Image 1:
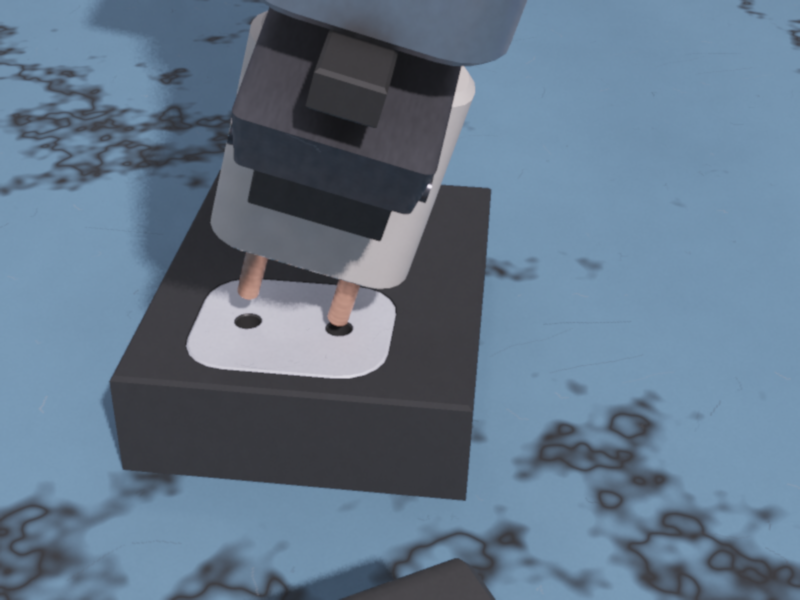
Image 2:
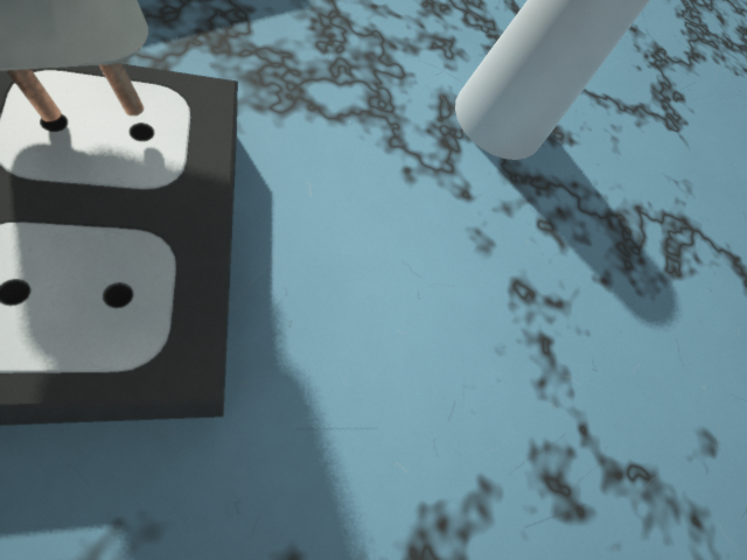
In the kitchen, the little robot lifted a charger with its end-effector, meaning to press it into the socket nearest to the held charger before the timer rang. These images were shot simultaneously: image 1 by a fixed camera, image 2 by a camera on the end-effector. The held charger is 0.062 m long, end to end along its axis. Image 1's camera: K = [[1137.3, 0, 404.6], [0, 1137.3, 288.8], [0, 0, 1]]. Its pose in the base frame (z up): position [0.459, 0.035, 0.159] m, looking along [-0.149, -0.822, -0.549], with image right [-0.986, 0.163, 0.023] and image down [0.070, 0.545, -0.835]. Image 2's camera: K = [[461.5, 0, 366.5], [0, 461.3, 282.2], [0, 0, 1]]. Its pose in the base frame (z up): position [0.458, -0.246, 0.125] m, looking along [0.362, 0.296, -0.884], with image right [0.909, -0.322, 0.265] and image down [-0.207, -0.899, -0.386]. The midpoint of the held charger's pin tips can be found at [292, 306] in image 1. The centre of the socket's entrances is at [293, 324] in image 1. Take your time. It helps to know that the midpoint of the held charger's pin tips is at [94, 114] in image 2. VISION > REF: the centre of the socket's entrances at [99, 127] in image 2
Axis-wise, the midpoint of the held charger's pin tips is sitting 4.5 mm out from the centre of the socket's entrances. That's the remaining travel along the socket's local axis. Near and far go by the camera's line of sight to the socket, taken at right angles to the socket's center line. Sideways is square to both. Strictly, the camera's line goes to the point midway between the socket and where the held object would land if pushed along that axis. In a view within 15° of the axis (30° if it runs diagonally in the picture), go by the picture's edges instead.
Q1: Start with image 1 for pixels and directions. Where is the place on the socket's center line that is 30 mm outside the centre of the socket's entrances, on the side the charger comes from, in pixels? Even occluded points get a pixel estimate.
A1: [288, 196]
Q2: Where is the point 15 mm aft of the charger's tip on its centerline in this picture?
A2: [308, 252]
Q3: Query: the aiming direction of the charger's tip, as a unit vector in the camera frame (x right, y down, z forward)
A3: [-0.27, 0.71, 0.65]
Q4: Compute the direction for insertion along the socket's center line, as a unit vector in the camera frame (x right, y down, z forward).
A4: [-0.02, 0.84, 0.55]
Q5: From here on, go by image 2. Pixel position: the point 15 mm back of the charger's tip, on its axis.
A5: [56, 54]
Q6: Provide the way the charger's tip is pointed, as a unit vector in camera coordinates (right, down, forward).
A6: [0.00, 0.50, 0.87]
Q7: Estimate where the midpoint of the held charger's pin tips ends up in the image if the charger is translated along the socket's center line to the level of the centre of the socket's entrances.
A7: [99, 127]
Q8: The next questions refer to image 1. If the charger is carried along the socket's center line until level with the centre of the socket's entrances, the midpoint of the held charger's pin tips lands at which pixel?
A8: [293, 324]
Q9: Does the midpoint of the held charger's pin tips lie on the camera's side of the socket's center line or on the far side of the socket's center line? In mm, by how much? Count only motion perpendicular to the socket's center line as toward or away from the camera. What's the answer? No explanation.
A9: 0.0 mm
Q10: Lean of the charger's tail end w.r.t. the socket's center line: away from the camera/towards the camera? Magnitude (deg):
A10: 11° towards
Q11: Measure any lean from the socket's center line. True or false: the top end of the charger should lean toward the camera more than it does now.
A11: False
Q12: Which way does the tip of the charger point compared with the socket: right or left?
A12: Left
